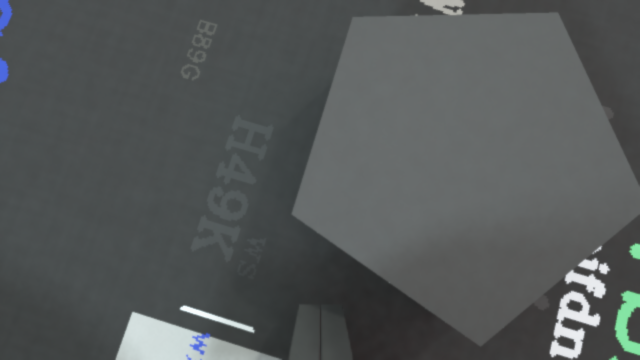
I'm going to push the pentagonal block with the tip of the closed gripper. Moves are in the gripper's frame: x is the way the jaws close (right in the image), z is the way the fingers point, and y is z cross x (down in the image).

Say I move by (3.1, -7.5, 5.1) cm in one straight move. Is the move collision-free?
No.

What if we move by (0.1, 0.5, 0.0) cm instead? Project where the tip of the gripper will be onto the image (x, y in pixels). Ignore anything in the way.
(325, 340)
